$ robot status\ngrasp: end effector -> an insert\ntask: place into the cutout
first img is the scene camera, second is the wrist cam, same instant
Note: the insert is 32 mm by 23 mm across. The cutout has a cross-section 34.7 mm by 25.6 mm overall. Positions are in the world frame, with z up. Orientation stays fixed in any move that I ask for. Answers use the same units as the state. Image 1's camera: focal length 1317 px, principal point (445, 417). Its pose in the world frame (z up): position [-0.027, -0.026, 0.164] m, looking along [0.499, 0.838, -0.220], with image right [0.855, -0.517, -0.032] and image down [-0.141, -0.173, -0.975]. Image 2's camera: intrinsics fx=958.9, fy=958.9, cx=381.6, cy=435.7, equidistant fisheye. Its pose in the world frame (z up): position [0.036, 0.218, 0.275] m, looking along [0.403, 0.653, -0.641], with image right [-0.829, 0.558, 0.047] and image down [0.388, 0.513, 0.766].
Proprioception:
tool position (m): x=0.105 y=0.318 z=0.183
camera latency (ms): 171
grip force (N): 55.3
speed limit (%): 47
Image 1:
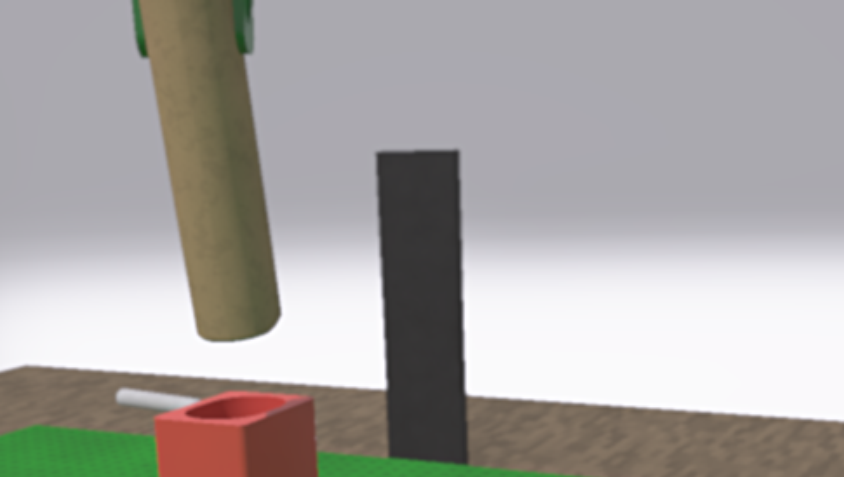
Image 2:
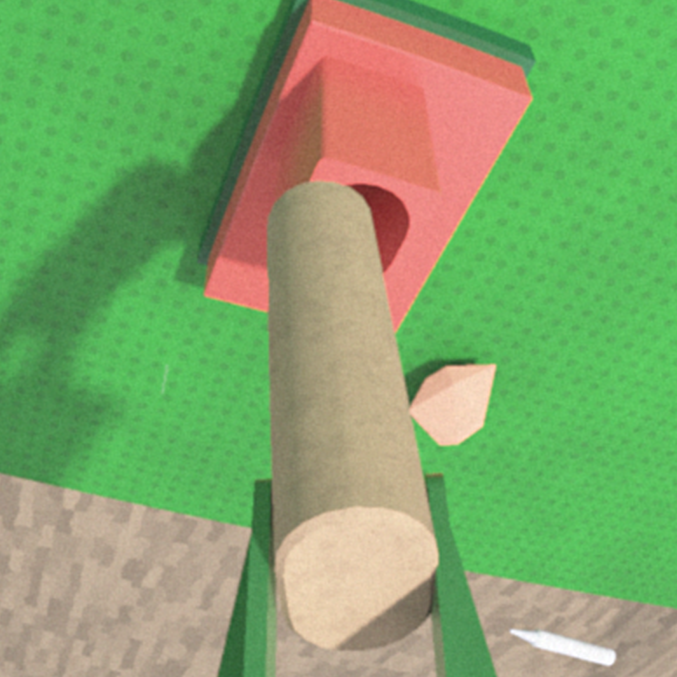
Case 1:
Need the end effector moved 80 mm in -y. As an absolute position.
x=0.105 y=0.238 z=0.183
